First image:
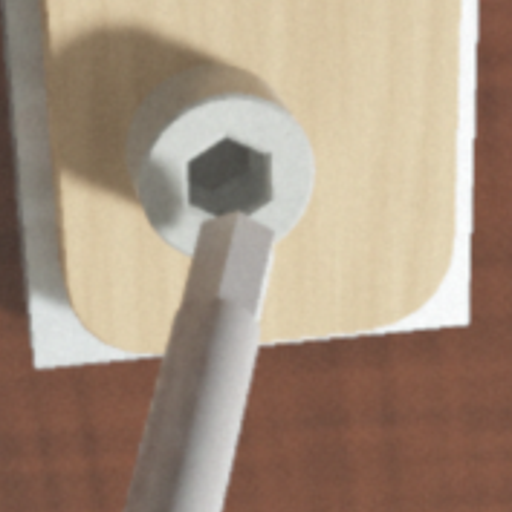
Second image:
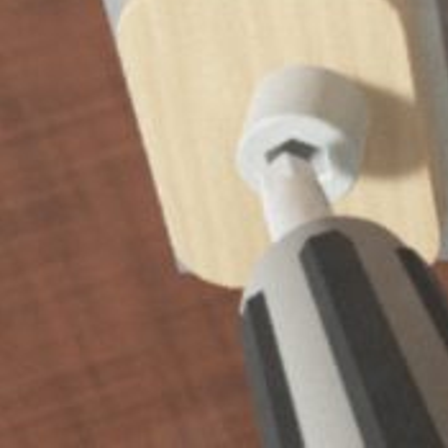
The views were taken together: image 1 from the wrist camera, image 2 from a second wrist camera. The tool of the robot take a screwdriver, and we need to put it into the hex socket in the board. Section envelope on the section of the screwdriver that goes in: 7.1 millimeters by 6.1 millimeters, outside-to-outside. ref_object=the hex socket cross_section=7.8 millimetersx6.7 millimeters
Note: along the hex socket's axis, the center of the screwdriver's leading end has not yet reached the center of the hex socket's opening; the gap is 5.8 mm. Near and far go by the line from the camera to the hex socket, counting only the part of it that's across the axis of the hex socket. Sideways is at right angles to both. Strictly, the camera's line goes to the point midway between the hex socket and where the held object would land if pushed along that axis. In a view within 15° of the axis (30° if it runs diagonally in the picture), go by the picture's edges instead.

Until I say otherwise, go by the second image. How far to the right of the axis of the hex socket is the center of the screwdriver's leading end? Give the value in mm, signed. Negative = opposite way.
-0.8
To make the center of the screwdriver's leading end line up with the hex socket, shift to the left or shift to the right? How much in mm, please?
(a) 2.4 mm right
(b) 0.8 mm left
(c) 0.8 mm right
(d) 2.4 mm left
c
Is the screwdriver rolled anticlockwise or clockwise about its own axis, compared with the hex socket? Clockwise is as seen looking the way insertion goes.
Clockwise
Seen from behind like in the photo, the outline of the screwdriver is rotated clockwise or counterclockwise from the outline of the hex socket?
clockwise
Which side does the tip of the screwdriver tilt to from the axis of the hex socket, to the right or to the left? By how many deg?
Left, 9.7 degrees
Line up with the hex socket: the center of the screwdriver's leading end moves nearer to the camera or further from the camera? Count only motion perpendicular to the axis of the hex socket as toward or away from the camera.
Further
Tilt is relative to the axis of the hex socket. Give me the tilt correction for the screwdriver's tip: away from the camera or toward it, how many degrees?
Toward the camera, 31.2°
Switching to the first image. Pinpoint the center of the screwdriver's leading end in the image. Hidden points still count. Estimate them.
(238, 236)
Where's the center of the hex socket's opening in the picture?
(227, 181)
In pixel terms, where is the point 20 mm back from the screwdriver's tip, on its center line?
(193, 423)
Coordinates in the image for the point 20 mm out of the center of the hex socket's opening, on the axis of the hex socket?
(271, 265)
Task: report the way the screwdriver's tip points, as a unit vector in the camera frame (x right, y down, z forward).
[0.26, -0.80, 0.55]
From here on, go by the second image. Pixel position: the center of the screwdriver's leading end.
(286, 181)
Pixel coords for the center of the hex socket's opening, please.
(298, 164)
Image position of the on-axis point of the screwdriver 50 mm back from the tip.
(344, 335)
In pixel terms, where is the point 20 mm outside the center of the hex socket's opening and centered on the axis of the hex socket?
(267, 293)
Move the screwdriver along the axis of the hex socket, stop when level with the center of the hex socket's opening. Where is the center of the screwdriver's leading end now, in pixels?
(295, 146)
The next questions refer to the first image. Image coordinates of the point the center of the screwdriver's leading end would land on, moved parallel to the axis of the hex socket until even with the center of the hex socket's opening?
(226, 213)
